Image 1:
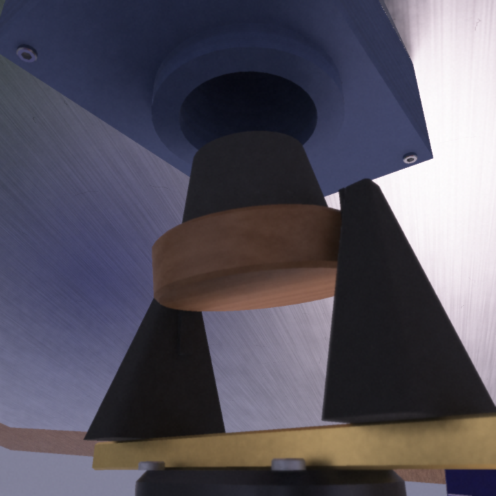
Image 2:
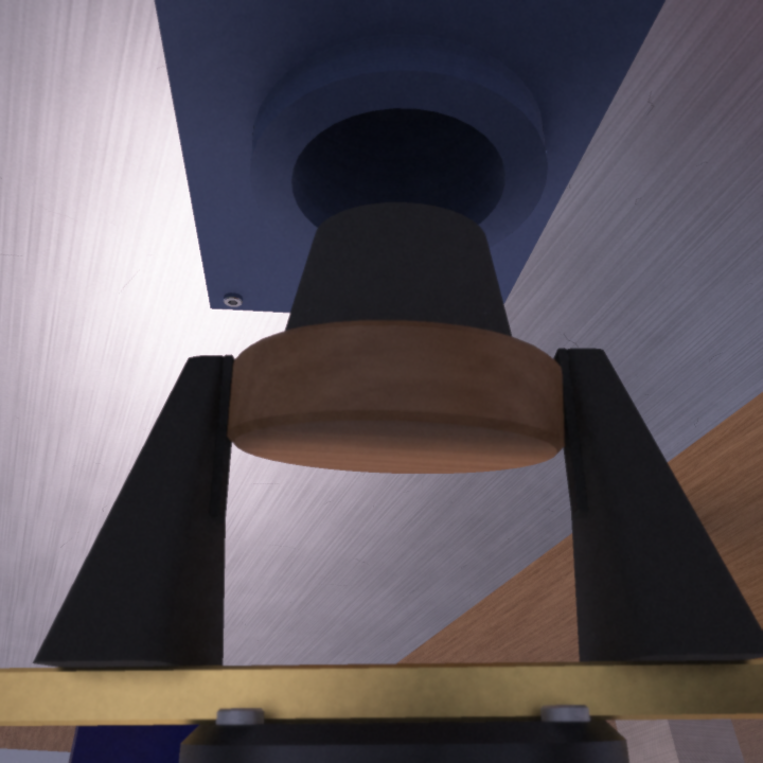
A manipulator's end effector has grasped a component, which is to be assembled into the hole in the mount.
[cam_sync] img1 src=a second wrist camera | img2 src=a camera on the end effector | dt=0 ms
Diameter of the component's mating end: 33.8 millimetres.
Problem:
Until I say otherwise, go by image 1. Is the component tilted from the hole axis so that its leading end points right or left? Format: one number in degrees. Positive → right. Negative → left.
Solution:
-5.1

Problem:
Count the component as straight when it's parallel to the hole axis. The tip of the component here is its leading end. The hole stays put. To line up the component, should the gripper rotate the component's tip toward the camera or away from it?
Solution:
Rotate the tip 9.1° away from the camera.

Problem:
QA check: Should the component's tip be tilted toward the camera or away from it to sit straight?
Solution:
The tip should be tilted 9.1° away from the camera.
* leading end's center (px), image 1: [248, 159]
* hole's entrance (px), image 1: [248, 123]
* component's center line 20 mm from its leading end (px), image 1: [257, 239]
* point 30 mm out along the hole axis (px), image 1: [249, 231]
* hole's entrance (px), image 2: [398, 188]
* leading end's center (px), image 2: [400, 244]
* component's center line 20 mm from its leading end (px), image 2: [396, 369]
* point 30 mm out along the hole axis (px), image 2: [402, 354]
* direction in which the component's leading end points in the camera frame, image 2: [0.03, -0.96, 0.26]
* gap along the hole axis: 11.0 mm
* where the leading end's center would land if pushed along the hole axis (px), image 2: [398, 188]
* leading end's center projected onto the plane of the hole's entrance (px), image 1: [248, 123]

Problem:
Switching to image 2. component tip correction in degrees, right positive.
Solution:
-2.8

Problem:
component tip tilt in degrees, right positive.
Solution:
2.8
